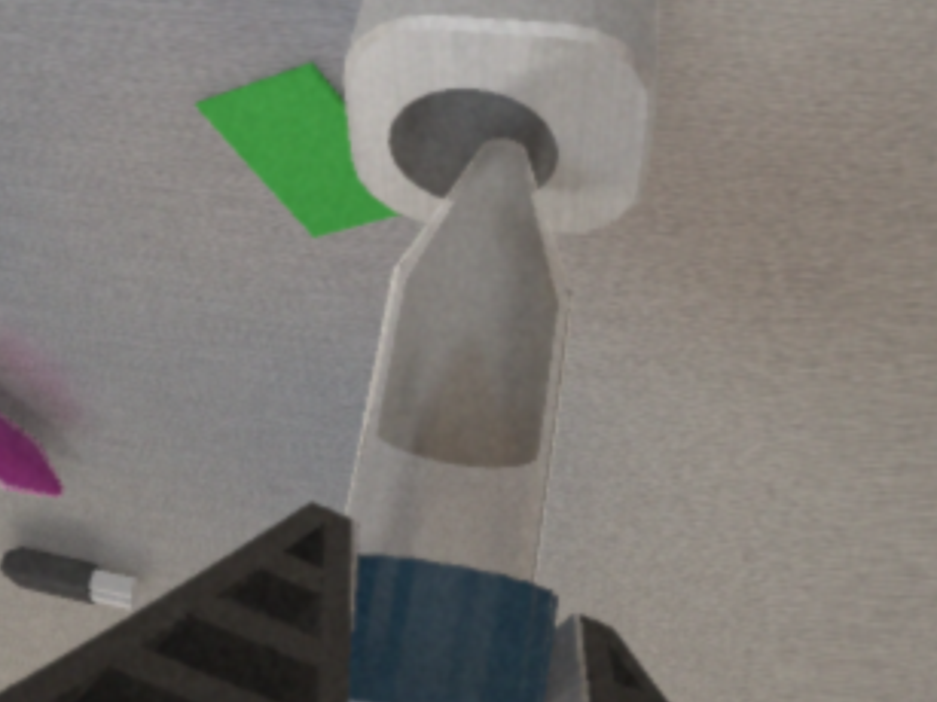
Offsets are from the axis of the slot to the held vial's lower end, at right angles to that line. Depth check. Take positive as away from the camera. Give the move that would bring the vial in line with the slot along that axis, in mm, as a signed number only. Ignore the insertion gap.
+3
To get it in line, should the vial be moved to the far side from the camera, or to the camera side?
To the far side from the camera, 3 mm.
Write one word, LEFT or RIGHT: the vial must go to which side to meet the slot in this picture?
LEFT
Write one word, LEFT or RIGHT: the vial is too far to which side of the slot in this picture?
RIGHT
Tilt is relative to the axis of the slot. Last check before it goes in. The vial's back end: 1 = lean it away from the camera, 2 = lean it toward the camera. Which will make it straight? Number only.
2
